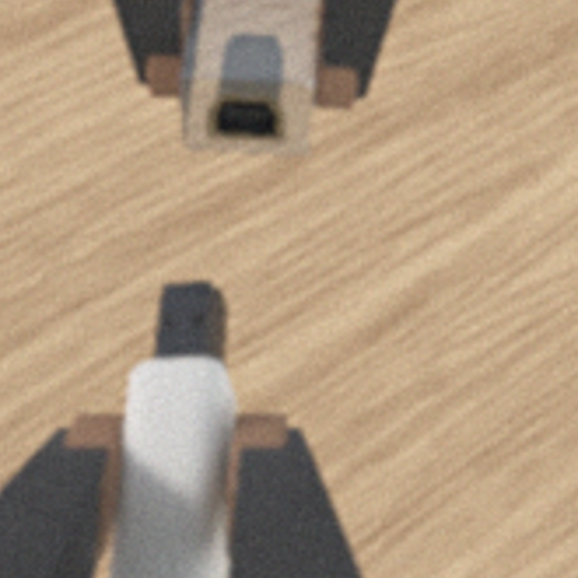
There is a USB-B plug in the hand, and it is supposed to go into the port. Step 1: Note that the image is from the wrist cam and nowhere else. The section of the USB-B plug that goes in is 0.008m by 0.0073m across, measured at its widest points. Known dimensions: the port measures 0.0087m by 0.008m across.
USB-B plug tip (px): (191, 296)
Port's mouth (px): (246, 118)
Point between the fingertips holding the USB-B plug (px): (180, 445)
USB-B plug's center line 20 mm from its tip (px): (179, 448)
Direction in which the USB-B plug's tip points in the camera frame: [-0.06, -0.71, 0.70]

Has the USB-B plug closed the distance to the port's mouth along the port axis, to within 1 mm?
No
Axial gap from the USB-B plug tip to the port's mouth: 30.0 mm
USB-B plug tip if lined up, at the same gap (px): (223, 308)
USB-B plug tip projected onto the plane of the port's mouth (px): (217, 105)

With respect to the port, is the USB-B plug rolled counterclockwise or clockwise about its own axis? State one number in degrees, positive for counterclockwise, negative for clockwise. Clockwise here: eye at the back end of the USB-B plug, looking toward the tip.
10.0

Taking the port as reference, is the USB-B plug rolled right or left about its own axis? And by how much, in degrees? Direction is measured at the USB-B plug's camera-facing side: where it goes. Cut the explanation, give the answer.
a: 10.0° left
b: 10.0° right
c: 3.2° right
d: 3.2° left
a

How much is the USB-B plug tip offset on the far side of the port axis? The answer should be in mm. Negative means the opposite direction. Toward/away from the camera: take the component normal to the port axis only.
-2.3

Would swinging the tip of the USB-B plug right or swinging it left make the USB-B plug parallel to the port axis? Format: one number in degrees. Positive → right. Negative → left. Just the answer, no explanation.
2.7
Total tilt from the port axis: 3.1°
